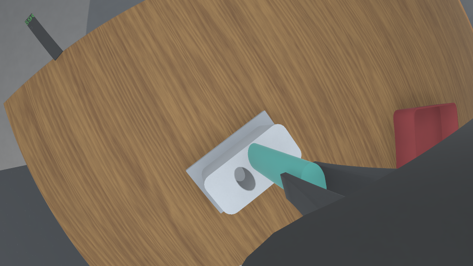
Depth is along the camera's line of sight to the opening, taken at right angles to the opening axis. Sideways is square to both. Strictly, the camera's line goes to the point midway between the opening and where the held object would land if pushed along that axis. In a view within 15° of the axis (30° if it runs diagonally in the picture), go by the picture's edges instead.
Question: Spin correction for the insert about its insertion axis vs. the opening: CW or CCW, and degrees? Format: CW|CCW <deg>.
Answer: CCW 21
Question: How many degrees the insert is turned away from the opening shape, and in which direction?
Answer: 21° clockwise
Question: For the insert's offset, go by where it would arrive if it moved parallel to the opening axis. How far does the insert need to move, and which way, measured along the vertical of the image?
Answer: 21 mm toward the bottom
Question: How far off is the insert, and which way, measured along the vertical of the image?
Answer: 21 mm toward the top
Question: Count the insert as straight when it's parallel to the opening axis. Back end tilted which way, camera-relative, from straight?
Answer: Away from the camera.
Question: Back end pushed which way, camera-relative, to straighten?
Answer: Toward the camera.
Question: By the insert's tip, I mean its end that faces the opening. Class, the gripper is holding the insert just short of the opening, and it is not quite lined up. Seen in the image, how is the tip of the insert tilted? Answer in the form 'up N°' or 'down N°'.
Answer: up 2°
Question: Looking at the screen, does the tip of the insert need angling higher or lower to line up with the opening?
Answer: Lower
